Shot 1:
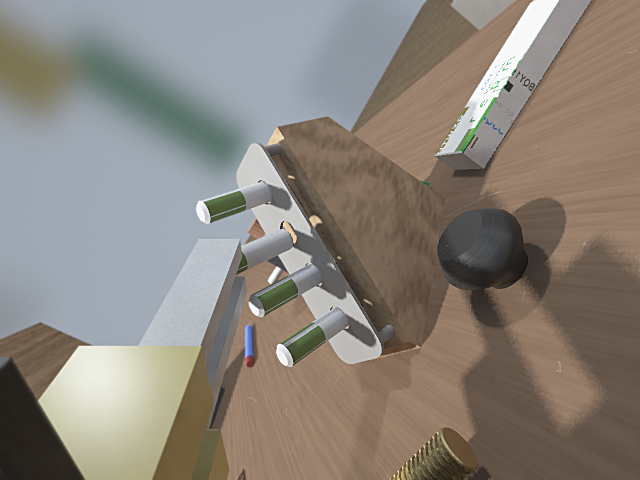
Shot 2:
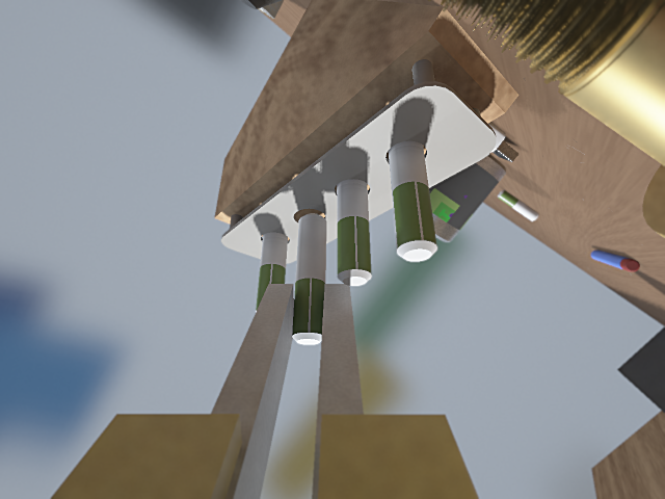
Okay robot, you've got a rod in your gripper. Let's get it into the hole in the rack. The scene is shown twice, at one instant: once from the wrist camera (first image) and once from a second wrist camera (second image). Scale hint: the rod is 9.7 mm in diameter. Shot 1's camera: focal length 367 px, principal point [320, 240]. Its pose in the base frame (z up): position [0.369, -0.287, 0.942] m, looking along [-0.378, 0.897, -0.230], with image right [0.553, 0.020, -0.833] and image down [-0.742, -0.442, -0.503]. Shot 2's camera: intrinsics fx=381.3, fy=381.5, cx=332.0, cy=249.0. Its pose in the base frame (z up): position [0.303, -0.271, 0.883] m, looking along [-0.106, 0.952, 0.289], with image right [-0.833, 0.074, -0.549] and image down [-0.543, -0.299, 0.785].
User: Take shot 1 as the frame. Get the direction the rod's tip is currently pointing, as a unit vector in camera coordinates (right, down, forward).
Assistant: [0.71, -0.35, 0.61]

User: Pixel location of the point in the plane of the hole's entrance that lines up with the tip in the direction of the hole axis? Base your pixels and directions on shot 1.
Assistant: [290, 237]

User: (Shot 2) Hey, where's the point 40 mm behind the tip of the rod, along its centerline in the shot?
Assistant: [308, 331]

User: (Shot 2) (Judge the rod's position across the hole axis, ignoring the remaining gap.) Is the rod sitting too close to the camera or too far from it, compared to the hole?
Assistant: Too close

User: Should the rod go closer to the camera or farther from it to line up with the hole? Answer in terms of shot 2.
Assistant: Farther

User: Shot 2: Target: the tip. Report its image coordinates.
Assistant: [313, 218]

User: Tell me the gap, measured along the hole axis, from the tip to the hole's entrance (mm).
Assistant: 2 mm

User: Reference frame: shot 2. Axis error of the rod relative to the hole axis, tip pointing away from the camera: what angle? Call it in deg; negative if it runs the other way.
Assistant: 0.6

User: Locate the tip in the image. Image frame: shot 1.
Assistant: [288, 238]

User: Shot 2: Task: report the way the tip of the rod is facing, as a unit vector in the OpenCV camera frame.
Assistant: [0.01, -0.88, 0.47]

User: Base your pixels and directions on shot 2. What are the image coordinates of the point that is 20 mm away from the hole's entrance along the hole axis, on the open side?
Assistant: [307, 268]

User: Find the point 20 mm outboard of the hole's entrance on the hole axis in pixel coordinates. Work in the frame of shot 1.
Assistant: [250, 249]

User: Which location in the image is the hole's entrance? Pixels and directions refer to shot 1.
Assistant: [288, 233]

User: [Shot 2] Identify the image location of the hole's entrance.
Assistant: [309, 217]

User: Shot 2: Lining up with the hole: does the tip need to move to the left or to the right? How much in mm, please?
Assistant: left, 1 mm

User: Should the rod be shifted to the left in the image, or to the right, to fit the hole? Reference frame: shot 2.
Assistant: It should be shifted to the left.

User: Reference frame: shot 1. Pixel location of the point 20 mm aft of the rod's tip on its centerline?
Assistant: [250, 255]

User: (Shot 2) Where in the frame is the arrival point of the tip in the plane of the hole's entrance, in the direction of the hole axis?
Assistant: [313, 214]

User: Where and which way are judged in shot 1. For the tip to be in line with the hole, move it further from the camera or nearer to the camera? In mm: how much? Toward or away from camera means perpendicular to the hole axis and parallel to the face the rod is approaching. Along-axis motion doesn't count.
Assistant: further, 1 mm
